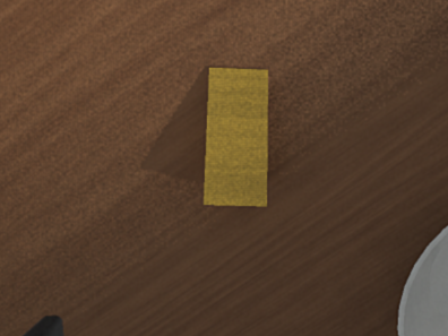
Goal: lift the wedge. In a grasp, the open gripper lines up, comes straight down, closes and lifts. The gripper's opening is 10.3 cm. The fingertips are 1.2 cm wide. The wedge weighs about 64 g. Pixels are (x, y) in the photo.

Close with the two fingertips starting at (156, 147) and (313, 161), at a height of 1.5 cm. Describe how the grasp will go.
It's held firmly, and lifts cleanly.
